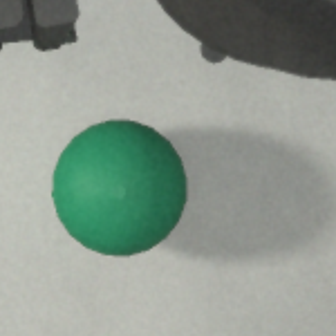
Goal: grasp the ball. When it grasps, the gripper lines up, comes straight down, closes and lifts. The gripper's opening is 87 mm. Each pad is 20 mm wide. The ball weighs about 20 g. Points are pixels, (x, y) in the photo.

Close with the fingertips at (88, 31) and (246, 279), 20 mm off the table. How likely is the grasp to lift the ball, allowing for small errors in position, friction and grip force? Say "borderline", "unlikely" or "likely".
borderline
